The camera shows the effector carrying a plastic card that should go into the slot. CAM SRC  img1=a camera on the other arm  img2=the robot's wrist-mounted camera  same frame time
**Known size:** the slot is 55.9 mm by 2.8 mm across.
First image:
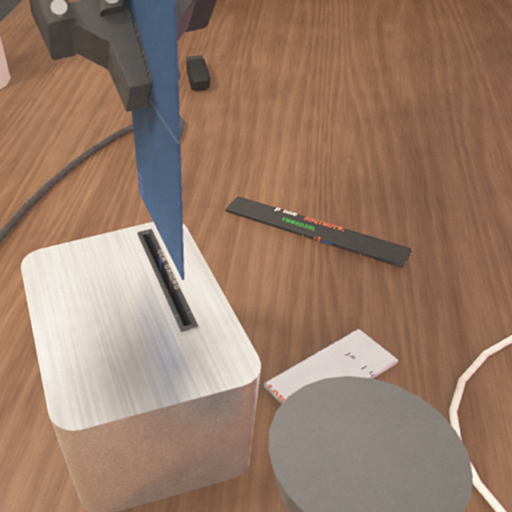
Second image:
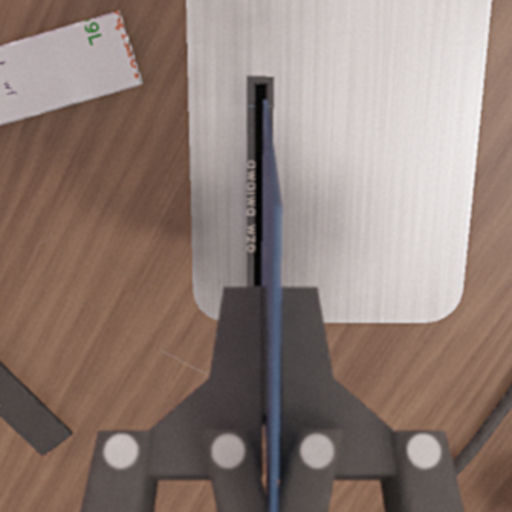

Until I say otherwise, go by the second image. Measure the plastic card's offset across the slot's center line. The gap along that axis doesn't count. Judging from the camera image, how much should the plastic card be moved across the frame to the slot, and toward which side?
0.8 mm toward the left
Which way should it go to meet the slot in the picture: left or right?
Left
